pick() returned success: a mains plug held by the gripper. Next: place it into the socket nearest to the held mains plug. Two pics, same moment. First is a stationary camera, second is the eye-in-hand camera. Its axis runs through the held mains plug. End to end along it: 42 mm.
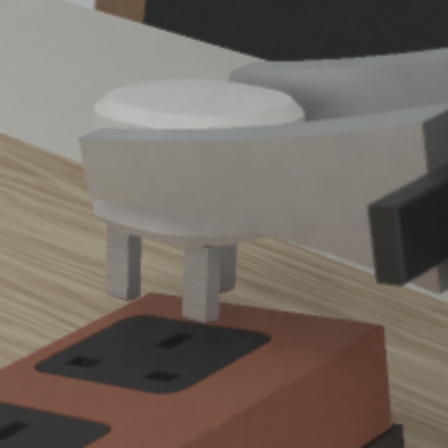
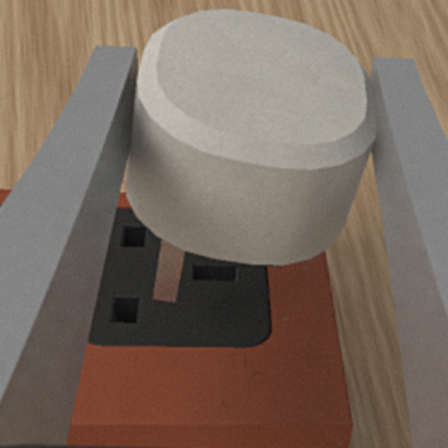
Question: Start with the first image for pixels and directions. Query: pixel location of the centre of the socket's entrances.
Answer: x=152, y=352
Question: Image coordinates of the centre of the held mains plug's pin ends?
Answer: x=191, y=298
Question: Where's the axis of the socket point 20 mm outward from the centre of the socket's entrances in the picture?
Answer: x=139, y=262
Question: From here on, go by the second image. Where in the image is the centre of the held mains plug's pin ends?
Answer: x=221, y=253
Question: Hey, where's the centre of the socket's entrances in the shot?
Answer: x=178, y=271
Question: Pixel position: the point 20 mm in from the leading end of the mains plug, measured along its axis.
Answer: x=239, y=174
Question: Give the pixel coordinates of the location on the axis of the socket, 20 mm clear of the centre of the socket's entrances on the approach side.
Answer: x=179, y=190
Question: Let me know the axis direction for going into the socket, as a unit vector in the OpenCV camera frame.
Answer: [-0.08, 0.81, 0.58]
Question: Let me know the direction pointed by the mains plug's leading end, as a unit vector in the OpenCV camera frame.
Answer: [-0.21, 0.74, 0.64]
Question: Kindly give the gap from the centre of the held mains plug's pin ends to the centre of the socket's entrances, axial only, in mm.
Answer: 10
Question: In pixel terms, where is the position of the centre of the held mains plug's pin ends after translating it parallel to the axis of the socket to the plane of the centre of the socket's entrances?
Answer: x=219, y=291
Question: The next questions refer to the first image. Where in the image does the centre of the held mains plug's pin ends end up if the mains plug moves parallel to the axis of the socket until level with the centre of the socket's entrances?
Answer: x=197, y=342
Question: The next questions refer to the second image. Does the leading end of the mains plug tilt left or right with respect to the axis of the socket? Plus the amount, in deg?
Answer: 6.9° left
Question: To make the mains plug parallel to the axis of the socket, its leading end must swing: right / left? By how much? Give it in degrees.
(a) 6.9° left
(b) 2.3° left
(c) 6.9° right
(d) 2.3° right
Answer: c
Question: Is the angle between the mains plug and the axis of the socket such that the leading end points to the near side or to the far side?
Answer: far side
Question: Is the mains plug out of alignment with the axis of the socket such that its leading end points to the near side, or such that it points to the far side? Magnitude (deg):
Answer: 5.7° to the far side
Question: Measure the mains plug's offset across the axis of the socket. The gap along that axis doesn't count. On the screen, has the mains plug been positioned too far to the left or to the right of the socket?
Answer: It has been positioned too far to the right.
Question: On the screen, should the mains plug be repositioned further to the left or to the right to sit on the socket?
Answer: It should be repositioned further to the left.
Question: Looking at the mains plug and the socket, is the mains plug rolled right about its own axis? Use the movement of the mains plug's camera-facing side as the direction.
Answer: no
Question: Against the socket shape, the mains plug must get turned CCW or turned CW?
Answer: CCW
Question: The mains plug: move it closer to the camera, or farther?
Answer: Farther
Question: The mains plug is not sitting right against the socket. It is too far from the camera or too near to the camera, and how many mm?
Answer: Too near to the camera, by 6 mm.
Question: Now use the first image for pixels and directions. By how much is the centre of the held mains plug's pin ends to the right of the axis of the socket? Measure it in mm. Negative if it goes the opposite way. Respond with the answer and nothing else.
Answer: 10
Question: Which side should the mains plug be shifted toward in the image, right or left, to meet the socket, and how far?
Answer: Left, 10 mm
